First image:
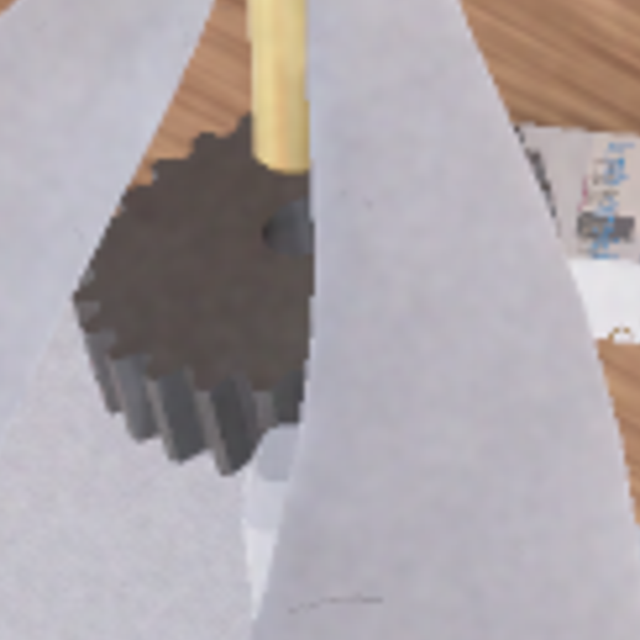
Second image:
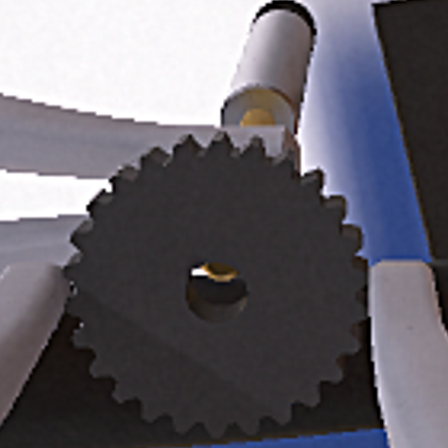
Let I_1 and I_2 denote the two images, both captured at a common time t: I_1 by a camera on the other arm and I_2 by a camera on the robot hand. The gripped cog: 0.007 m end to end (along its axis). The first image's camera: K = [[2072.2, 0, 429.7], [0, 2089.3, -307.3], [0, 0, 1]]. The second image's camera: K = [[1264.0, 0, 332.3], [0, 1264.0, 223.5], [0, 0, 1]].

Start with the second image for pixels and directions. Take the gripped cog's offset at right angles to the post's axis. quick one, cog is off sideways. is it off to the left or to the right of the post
to the right

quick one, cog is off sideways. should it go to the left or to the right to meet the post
to the left

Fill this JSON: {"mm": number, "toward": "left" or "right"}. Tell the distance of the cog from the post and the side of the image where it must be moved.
{"mm": 0.6, "toward": "left"}

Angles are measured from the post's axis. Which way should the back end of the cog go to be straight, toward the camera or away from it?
Away from the camera, by 10.6°.

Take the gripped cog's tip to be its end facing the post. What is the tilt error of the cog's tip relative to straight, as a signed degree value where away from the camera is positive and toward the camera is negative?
+10.6°

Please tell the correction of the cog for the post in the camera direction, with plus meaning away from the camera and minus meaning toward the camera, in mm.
+1.2 mm

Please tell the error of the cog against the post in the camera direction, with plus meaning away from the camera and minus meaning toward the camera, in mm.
-1.2 mm

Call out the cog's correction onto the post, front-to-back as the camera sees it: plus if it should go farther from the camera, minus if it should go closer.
+1.2 mm
